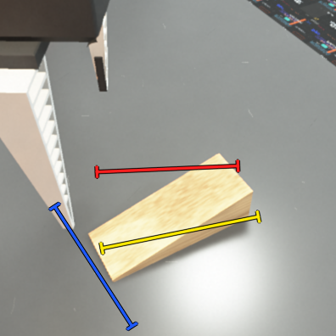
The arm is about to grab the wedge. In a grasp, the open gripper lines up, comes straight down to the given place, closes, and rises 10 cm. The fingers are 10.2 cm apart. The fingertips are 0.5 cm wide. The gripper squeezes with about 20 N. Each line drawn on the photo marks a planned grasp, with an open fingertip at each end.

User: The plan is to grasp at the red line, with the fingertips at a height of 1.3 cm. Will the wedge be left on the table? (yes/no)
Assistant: yes
